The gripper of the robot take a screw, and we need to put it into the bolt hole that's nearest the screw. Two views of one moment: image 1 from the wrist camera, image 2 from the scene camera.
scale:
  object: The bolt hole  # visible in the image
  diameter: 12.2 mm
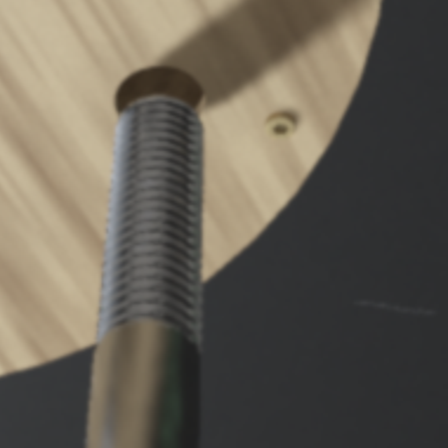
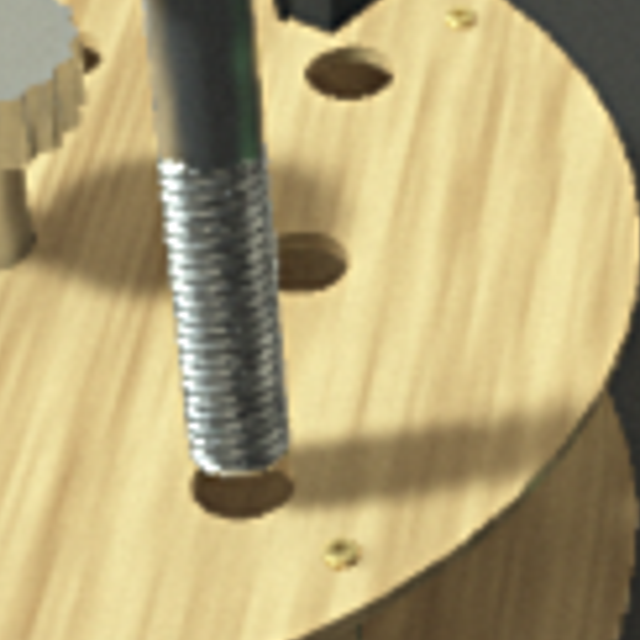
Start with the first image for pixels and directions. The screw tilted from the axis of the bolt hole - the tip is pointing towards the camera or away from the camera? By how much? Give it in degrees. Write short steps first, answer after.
If it were straight, the screw would be seen about 41° from end-on
It's seen about 38° from end-on
Its rear end leans 41 - 38 = 3° towards the camera, so its tip points away from the camera
=> away, 3°
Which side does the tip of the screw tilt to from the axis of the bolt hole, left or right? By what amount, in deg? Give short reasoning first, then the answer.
Tip at [160, 129]
50 mm back along its center line: [144, 421]
If it were straight, that would be at [167, 439]
The difference has a component of 22.4 px left
At about 9.55 px/mm, that's 22.4 / 9.55 = 2.3 mm
Its rear end leans asin(2.3 / 50) = 3° that way, so its tip points right
=> right, 3°
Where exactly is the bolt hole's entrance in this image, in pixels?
[159, 101]
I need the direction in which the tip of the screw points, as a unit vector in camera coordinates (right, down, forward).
[0.05, -0.59, 0.80]
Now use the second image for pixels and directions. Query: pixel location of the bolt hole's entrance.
[243, 483]
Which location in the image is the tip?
[239, 446]
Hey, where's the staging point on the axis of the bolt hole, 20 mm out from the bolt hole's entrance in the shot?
[231, 351]
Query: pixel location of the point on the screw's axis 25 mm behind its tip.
[223, 266]
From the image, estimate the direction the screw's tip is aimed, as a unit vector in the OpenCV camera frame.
[0.00, 0.82, 0.58]
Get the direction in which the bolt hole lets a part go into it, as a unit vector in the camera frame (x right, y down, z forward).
[-0.01, 0.77, 0.64]
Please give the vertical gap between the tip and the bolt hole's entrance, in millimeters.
5.8 mm
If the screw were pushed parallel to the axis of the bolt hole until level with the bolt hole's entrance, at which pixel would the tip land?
[243, 483]
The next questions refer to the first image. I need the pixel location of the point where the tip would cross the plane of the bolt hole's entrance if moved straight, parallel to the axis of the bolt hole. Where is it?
[159, 101]
